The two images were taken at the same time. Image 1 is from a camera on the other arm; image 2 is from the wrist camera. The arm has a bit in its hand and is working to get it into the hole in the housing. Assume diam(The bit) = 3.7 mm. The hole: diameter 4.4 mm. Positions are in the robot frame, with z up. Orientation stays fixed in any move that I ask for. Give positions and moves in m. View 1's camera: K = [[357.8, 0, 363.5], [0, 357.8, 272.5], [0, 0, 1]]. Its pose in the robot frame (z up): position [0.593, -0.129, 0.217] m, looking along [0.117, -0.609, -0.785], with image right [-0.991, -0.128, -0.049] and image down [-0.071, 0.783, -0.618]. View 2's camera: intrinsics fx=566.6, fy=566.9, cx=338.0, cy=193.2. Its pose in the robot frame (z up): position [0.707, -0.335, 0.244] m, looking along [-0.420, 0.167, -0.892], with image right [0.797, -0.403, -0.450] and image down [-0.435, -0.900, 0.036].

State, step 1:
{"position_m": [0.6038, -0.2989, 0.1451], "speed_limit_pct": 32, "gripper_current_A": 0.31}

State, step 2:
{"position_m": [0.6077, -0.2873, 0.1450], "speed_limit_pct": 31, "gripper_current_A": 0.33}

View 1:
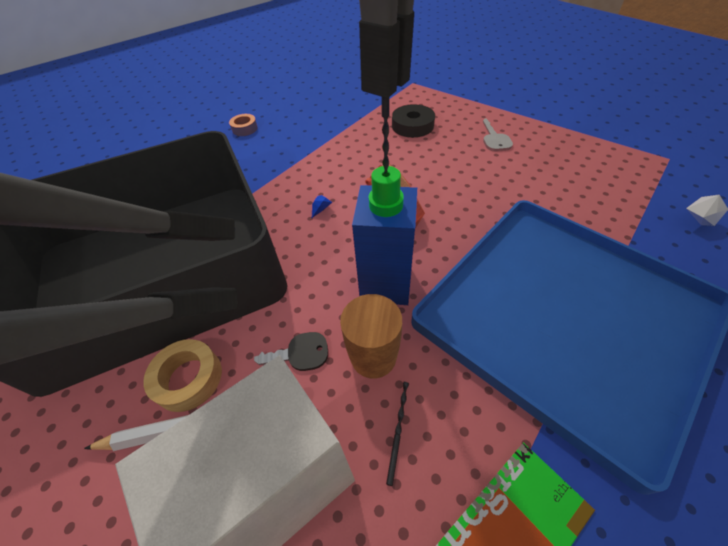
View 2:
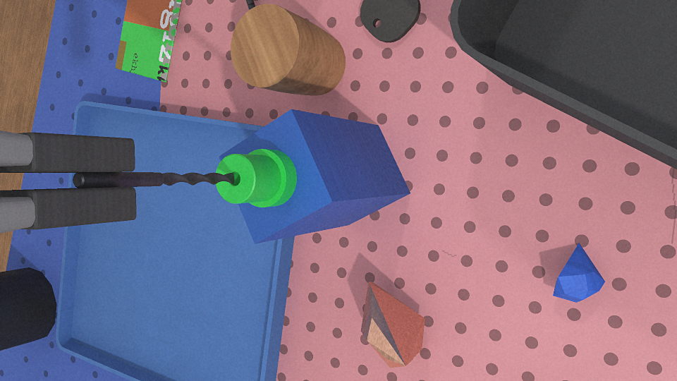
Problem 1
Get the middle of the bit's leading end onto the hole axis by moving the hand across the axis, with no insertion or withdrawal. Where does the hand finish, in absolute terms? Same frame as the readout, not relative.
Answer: [0.6075, -0.2873, 0.1450]
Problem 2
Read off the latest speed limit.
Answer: 31%
